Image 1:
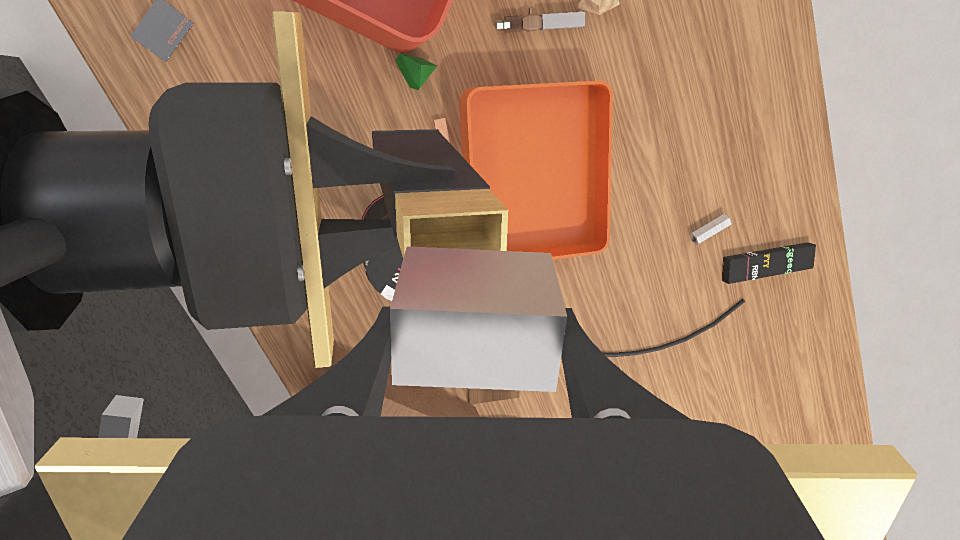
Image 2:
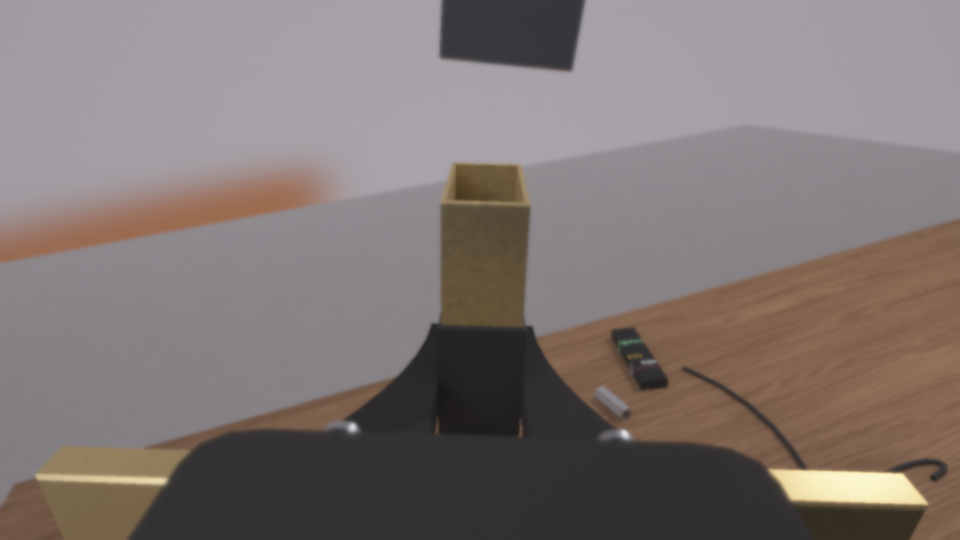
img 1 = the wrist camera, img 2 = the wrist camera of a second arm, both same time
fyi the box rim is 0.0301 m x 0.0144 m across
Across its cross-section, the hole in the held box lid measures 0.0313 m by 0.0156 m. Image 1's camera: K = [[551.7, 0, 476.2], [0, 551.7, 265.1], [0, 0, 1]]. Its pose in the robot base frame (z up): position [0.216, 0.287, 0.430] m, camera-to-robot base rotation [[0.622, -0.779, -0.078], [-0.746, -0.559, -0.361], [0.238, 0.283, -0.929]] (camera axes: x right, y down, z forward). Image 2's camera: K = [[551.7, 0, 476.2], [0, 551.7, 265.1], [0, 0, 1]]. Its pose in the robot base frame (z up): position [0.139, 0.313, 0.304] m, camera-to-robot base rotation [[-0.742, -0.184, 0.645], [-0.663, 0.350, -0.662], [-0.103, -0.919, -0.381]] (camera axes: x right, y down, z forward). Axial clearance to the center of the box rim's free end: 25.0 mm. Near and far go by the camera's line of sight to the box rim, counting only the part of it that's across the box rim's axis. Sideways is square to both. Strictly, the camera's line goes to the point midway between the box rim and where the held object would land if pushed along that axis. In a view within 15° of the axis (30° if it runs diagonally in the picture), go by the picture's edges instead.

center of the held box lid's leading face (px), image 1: (477, 283)
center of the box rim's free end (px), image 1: (456, 237)
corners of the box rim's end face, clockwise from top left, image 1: (403, 216), (508, 210), (506, 256), (404, 264)
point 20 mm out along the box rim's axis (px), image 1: (472, 265)
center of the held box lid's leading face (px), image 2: (507, 34)
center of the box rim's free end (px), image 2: (486, 181)
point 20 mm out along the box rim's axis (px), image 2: (489, 66)
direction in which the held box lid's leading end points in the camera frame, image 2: [-0.08, 0.80, 0.60]
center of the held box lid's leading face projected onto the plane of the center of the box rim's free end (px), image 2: (501, 181)
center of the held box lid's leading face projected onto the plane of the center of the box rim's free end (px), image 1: (456, 246)
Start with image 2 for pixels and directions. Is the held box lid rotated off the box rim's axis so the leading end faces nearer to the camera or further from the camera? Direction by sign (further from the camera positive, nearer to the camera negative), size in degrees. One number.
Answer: 14
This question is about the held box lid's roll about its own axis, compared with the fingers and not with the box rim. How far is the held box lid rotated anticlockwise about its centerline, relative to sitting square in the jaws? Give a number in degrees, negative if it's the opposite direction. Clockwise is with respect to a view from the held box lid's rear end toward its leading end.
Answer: -2
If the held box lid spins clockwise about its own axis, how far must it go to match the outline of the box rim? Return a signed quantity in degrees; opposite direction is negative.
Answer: -1
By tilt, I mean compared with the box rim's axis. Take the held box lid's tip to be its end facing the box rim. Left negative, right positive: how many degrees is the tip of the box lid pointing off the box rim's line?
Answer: -4°
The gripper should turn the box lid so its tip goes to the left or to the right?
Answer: So the tip goes to the right.
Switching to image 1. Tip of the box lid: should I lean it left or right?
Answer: Left.
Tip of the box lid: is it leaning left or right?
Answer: Right.
